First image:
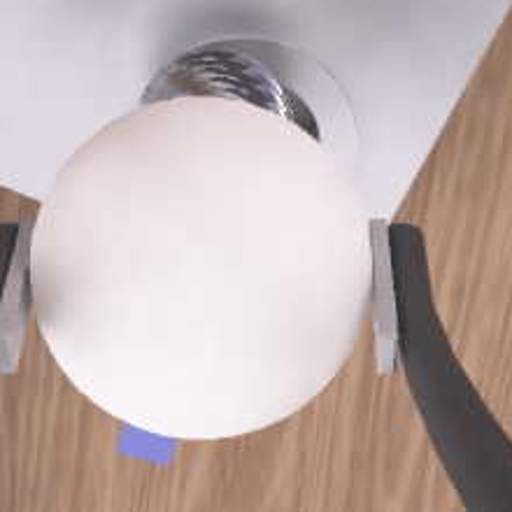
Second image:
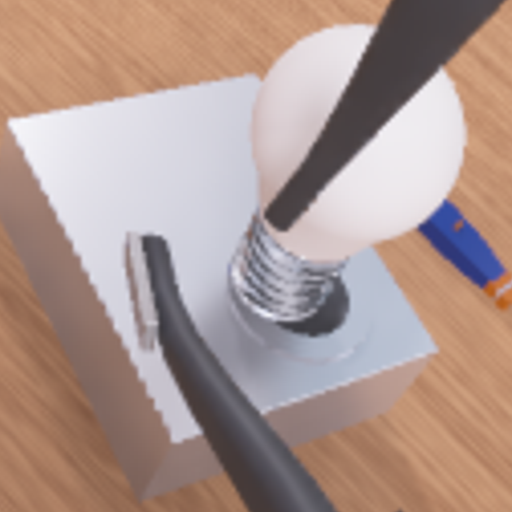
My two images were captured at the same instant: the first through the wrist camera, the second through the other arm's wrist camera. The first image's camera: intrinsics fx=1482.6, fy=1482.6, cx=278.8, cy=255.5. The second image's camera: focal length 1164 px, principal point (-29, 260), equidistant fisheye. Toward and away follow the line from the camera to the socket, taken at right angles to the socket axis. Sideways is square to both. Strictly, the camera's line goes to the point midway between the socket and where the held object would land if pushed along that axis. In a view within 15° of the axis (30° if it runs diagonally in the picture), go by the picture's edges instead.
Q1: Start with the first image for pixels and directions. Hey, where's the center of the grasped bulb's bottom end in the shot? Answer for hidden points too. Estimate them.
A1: (216, 116)
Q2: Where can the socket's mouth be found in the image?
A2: (244, 146)
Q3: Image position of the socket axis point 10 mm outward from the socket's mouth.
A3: (243, 170)
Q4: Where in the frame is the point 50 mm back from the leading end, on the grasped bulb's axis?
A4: (203, 250)
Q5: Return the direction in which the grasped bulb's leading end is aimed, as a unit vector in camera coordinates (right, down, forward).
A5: [0.00, -0.46, 0.89]
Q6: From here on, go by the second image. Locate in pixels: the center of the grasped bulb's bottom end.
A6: (275, 281)
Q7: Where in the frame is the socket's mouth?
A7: (301, 292)
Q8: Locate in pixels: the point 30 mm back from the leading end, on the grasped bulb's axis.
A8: (317, 207)
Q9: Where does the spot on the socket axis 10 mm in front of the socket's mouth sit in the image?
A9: (315, 269)
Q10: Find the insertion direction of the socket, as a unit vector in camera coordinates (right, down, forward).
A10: [-0.13, 0.59, 0.80]
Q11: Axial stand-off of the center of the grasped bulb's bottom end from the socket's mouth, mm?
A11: 2.2 mm
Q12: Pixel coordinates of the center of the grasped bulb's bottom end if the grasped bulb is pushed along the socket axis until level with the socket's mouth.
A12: (272, 286)
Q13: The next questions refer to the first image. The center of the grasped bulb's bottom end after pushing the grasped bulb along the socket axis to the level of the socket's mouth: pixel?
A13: (217, 112)
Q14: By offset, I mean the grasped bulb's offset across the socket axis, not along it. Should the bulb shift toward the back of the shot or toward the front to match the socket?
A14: Toward the back
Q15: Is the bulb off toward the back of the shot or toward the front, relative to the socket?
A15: Toward the front
